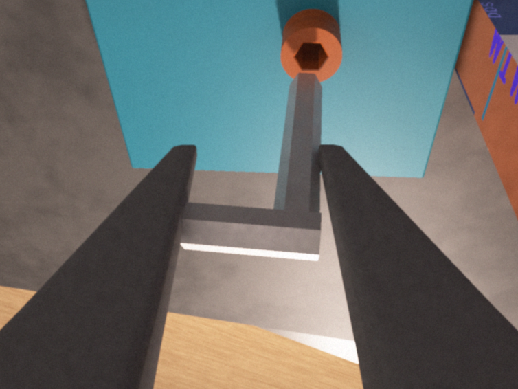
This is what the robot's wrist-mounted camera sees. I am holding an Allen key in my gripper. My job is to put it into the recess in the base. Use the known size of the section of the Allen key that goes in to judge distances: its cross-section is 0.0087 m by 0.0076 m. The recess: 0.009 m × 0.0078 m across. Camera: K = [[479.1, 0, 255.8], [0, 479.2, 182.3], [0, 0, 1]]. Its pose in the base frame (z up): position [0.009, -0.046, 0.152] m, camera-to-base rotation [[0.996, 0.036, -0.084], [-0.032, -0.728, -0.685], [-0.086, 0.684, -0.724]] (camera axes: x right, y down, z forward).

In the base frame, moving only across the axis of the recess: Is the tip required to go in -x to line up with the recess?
No
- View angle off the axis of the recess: 29°
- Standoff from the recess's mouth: 4.8 mm
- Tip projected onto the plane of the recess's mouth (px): [306, 75]
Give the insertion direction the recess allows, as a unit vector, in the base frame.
[0.00, 0.00, -1.00]
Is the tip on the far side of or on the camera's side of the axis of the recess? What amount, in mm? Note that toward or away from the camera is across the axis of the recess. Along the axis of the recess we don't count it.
Far side, 5.7 mm
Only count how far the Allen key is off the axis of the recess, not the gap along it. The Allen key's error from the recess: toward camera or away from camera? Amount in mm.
Away from camera, 5.7 mm.
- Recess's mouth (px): [311, 56]
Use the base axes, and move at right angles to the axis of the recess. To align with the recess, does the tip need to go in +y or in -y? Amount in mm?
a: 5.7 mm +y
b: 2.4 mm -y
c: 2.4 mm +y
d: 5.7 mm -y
a
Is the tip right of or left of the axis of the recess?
Left
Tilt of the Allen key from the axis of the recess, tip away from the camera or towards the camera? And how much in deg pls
Away, 4°
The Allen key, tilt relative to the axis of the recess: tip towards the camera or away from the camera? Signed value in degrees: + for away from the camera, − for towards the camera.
+4
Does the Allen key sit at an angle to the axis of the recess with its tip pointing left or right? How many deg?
Right, 1°
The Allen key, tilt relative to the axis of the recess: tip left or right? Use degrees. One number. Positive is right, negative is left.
+1
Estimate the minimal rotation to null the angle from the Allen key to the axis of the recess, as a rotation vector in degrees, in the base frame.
[4, 2, 0]
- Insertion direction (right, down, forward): [0.09, -0.68, 0.72]
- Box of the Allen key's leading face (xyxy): [292, 73, 319, 96]
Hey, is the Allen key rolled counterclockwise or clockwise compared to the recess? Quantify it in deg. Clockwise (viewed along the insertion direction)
Clockwise, 1°
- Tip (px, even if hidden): [305, 85]
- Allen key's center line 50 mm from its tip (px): [296, 210]
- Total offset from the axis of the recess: 5.8 mm
